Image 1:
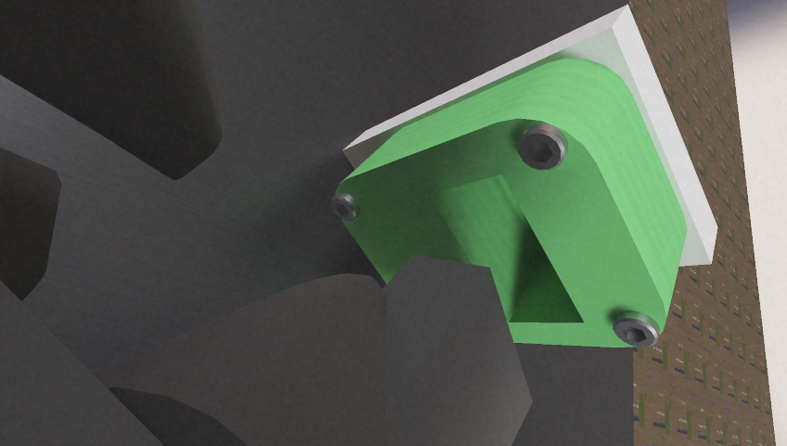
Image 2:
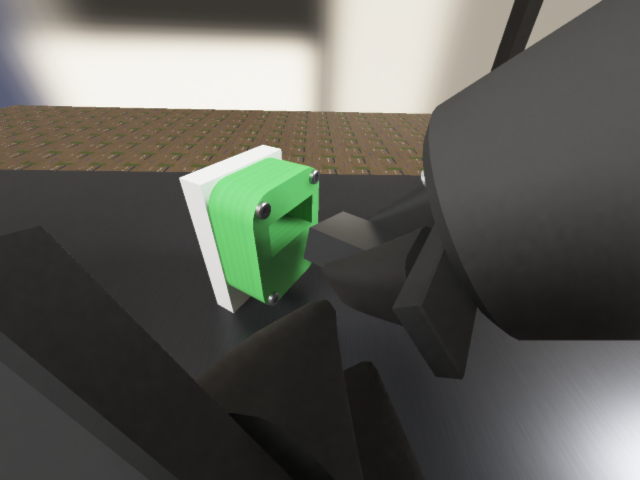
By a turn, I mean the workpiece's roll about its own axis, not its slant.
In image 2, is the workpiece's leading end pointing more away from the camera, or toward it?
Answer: away
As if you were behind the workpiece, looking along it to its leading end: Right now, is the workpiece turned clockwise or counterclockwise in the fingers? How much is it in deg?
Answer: clockwise, 16°
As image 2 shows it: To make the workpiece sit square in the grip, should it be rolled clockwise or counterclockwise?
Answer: counterclockwise
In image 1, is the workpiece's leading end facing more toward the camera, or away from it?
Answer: away
